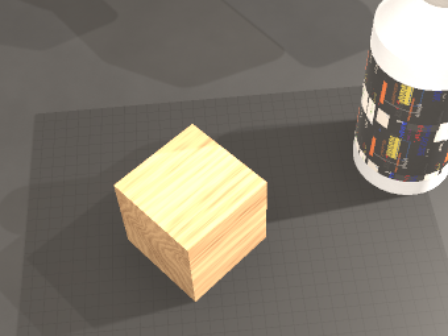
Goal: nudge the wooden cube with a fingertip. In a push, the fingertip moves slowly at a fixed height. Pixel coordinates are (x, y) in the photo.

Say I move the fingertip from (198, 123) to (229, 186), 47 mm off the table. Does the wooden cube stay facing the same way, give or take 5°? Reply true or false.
false
